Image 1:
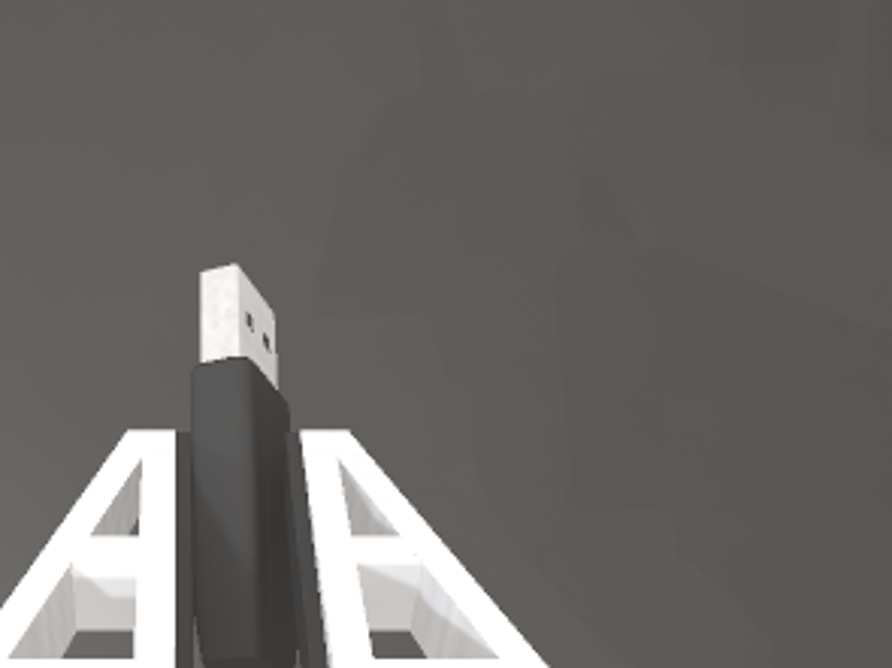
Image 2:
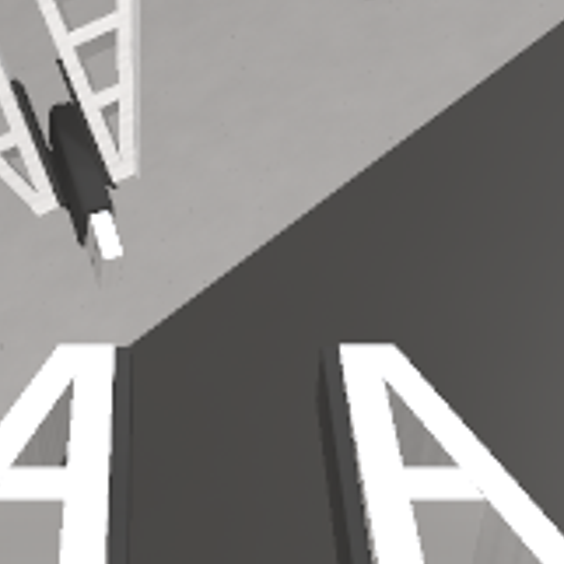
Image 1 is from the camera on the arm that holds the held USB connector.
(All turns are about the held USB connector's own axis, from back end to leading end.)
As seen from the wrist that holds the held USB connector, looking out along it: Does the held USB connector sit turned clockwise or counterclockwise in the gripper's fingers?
counterclockwise
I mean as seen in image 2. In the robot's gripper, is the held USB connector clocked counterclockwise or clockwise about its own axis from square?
clockwise
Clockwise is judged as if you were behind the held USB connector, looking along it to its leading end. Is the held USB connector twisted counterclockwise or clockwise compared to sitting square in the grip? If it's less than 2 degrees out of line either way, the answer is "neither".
counterclockwise
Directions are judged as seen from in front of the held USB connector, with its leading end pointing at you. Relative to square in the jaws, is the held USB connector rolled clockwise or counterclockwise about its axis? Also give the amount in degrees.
clockwise, 24 degrees
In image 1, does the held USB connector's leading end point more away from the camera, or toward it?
away
